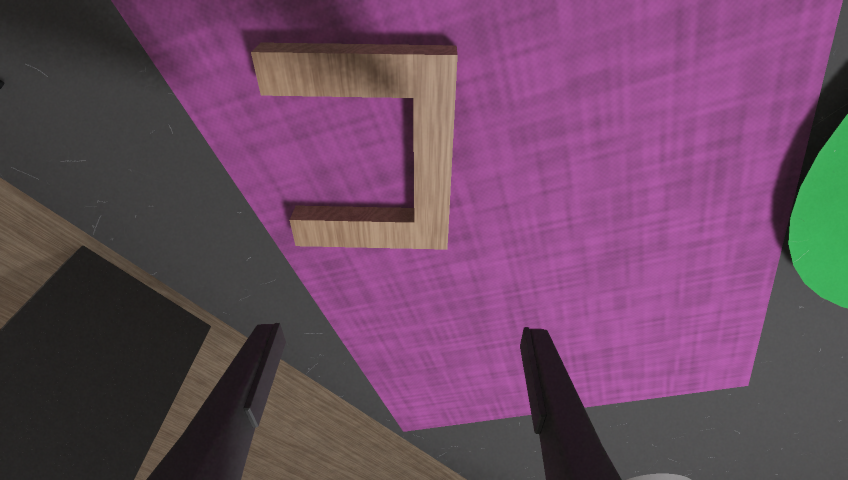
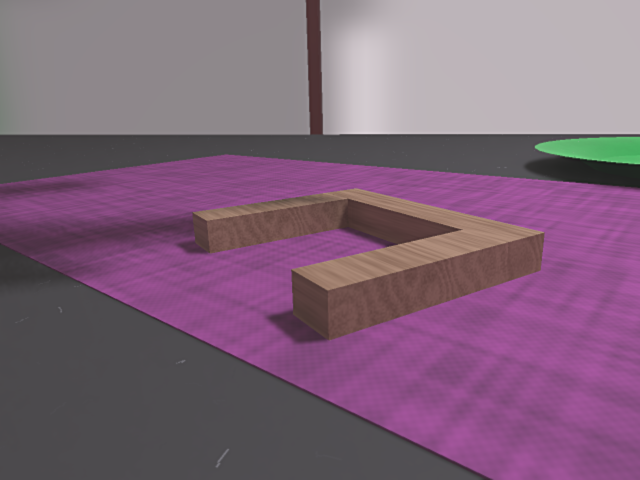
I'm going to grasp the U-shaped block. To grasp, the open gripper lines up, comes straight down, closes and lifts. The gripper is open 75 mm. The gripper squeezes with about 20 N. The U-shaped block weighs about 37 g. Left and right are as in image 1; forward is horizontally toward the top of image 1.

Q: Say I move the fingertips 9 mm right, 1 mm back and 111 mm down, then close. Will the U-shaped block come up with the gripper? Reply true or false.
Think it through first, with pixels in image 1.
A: Open fingertips: (361, 161) and (508, 162)
Their height above the table: 7 mm
Way in: clear.
The fingers overlap it by 7 mm from their tips.
Width at the pads: 18 mm
Once gripped, the pads press on it head-on.
Weight: about 37 g
Center of mass: (384, 159), 25 mm horizontally from the middle of where it's gripped
The pads can hold that.
Answer: true

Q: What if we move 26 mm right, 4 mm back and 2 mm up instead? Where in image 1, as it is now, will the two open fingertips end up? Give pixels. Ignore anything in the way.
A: (366, 346) and (603, 350)

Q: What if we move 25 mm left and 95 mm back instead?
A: (269, 465) and (435, 469)

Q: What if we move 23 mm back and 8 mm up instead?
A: (291, 395) and (515, 400)

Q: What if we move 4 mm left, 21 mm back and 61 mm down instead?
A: (320, 254) and (486, 257)

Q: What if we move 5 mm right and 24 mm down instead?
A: (316, 279) and (527, 282)

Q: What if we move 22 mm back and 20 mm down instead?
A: (308, 326) and (506, 329)

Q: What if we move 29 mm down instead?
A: (304, 270) and (510, 273)
